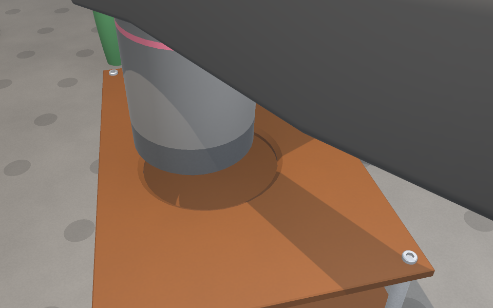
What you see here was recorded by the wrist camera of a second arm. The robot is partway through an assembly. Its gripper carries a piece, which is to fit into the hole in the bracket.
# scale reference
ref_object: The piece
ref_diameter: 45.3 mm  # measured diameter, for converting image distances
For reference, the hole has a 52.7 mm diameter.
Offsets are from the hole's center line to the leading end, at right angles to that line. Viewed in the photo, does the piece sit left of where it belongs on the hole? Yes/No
Yes
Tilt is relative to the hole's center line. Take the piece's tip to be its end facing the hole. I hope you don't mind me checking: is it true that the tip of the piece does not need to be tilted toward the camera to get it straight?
No
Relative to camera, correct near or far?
Near
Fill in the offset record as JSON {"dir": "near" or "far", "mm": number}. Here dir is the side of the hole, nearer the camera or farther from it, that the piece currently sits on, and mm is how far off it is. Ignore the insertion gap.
{"dir": "far", "mm": 2.9}
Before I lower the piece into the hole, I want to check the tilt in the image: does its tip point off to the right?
No
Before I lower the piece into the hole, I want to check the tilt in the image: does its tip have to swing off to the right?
Yes
